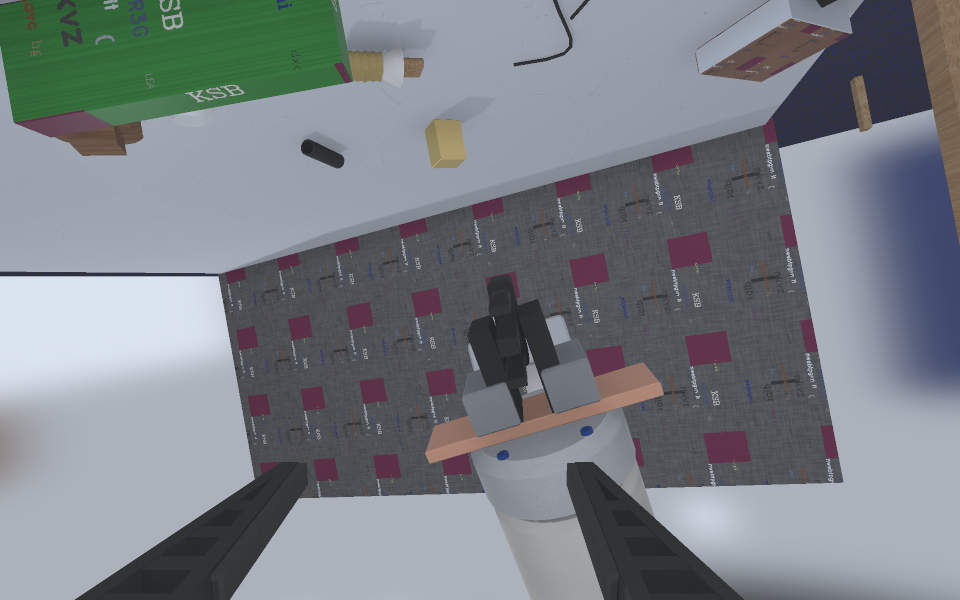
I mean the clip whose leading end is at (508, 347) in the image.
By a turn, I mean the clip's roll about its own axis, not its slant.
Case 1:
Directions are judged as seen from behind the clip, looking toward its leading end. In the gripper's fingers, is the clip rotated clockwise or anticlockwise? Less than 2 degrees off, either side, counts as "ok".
anticlockwise

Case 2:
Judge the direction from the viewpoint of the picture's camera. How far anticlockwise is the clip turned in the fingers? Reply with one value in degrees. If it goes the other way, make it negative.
-6.2

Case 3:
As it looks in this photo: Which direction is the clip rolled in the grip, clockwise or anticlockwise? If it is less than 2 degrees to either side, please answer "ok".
clockwise
